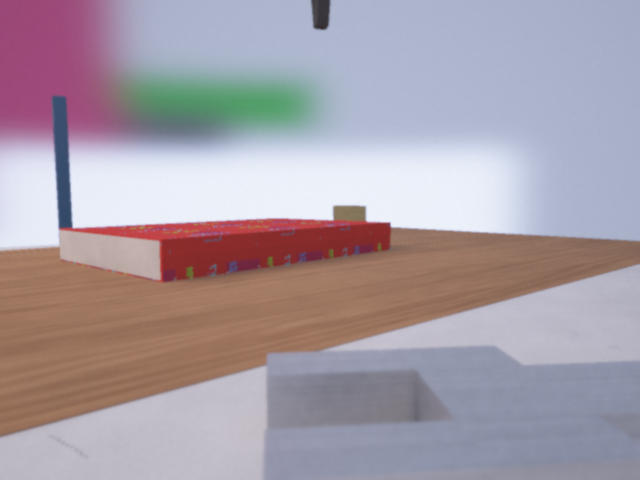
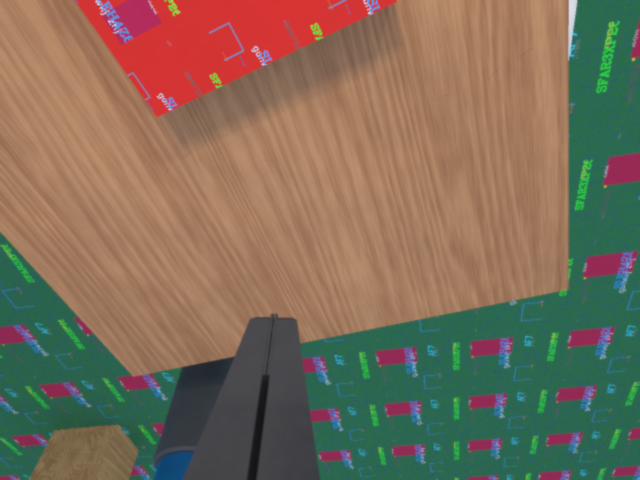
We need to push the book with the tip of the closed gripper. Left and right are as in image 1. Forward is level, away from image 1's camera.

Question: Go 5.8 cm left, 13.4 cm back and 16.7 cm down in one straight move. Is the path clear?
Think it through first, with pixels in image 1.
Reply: Path of the gripper's tip: [321, 28] to [237, 217]
Height above the table: 19.7 cm to 3.0 cm
Nothing is in the way.
Answer: Yes.
